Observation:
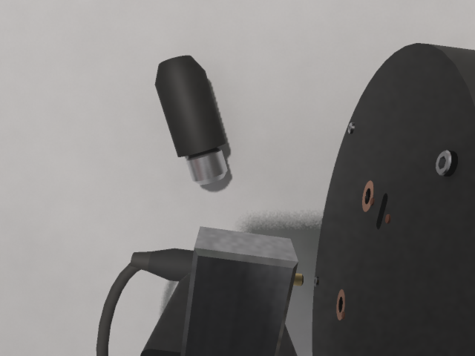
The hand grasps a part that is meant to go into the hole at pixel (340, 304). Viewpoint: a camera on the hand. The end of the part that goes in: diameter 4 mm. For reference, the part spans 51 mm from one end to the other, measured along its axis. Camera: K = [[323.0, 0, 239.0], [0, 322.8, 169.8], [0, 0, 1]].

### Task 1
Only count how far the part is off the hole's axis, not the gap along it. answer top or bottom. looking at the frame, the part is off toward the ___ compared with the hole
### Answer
top
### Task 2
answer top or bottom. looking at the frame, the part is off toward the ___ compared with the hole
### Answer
top
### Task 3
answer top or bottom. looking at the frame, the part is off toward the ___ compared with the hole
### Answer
top
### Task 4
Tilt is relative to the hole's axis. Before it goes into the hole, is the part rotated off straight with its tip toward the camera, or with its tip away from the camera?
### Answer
It's rotated with its tip away from the camera.
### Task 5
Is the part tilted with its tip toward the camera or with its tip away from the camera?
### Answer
It's tilted 5° with its tip away from the camera.
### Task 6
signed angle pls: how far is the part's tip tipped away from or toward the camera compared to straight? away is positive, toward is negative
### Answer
+5°
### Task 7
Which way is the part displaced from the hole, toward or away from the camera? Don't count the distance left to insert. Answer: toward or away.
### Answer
away
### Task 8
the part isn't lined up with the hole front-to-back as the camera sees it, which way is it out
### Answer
back, away from the camera
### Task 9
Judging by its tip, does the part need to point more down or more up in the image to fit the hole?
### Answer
down
